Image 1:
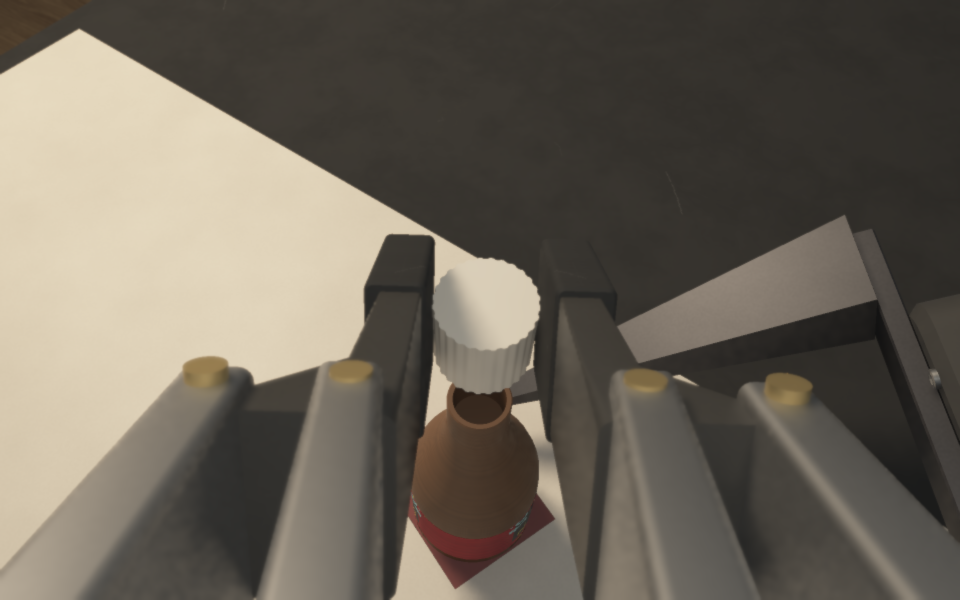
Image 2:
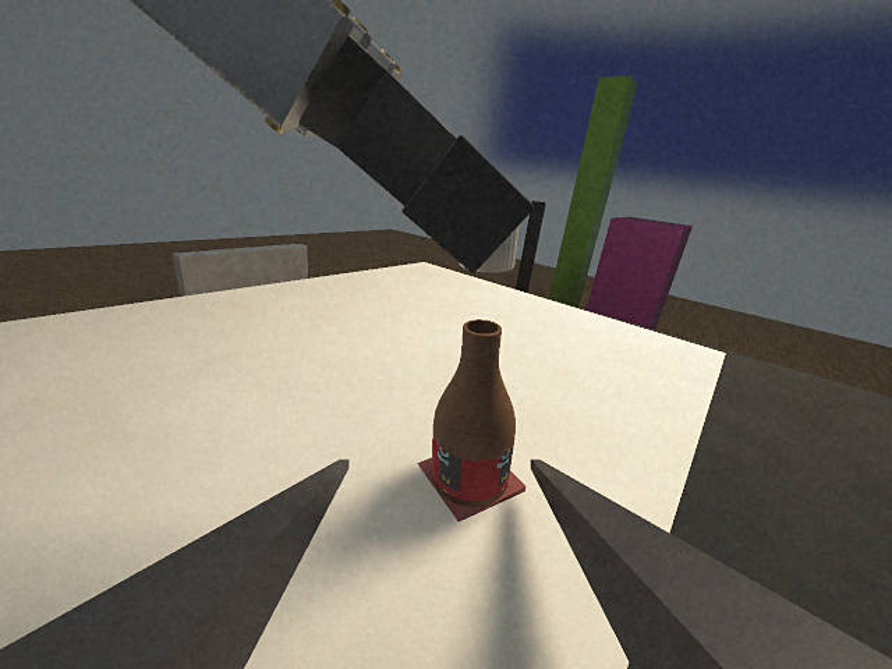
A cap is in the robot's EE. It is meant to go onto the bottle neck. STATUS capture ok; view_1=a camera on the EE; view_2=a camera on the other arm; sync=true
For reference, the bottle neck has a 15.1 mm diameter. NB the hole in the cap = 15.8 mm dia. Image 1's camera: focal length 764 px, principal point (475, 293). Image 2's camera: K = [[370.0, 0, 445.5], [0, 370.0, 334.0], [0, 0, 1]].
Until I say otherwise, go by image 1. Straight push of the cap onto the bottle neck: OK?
Yes. It's lined up and straight, so push it straight on.
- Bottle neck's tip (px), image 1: (479, 398)
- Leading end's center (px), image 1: (482, 349)
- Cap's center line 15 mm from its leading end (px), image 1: (485, 310)
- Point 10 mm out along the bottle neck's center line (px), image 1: (481, 379)
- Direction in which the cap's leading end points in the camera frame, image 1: [-0.03, 0.53, 0.85]
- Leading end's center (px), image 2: (486, 264)
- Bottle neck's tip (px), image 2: (482, 326)
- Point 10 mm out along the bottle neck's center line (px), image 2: (484, 302)
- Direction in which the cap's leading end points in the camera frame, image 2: [-0.03, 0.90, 0.44]
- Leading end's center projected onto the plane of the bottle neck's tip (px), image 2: (481, 326)
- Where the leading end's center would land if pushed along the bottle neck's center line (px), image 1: (479, 400)
